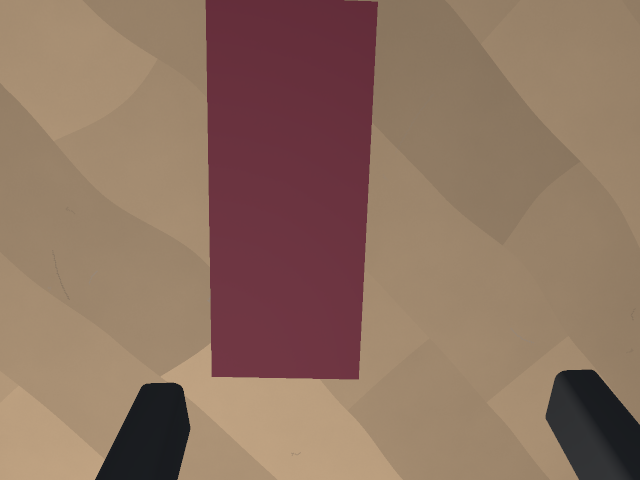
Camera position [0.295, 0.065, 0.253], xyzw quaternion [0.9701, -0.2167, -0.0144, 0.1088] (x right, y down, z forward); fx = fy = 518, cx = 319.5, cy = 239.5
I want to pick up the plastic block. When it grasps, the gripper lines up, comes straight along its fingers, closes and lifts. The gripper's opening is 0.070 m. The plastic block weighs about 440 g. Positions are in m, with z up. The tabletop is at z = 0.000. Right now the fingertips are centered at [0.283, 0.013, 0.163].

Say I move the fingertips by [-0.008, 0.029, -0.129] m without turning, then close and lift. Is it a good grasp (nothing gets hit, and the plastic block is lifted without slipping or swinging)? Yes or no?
Yes

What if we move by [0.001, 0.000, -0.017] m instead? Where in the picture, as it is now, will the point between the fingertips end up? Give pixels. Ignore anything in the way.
[366, 360]

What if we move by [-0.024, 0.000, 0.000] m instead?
[255, 452]

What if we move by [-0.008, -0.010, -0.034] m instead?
[343, 378]

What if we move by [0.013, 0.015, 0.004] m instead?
[404, 317]
